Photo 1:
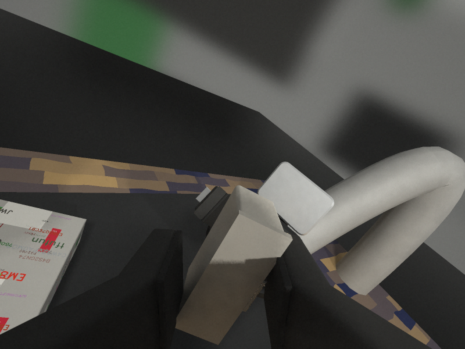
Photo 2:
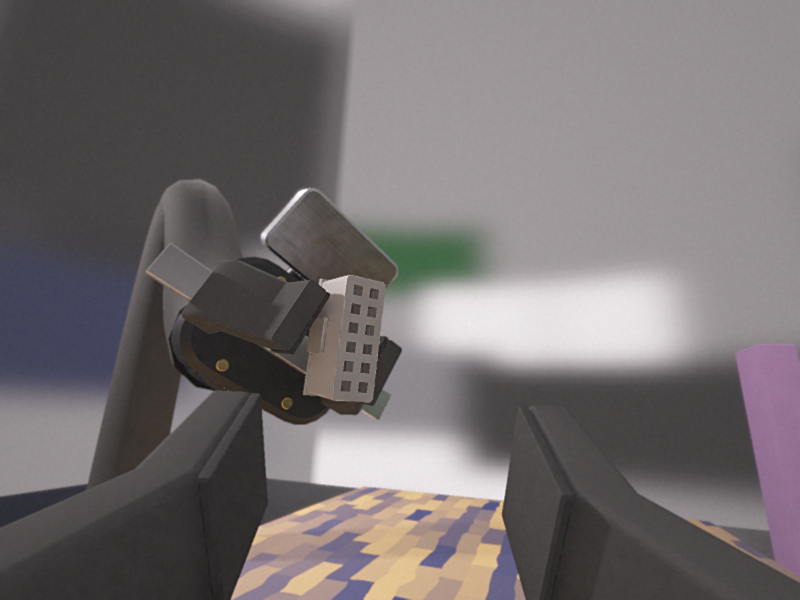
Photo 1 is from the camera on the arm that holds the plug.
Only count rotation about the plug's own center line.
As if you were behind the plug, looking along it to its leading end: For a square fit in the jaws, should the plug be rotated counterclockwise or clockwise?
Counterclockwise

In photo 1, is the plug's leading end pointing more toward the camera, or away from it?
Away

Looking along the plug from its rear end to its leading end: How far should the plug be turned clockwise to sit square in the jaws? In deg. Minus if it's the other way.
-25
